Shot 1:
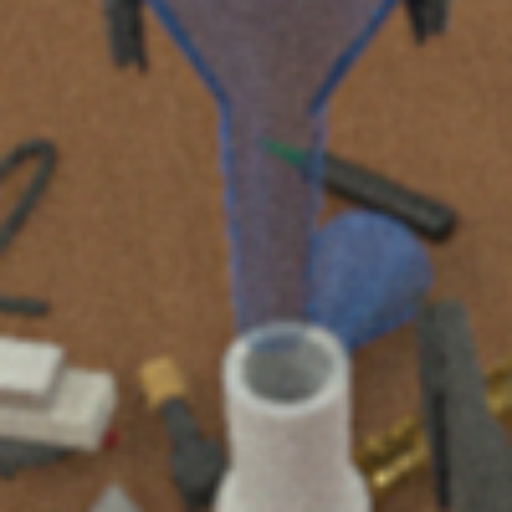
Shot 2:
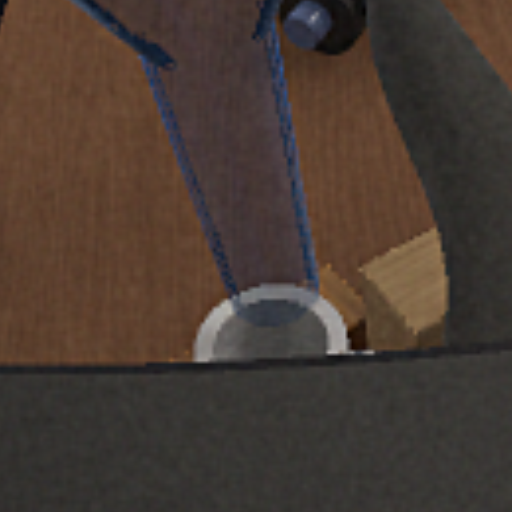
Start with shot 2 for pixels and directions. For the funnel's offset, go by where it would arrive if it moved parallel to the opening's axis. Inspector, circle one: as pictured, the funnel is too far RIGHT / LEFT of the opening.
Right
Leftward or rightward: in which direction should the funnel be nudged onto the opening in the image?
Leftward
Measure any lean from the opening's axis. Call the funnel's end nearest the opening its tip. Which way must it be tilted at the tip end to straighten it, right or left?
left
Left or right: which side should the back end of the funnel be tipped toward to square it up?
Right
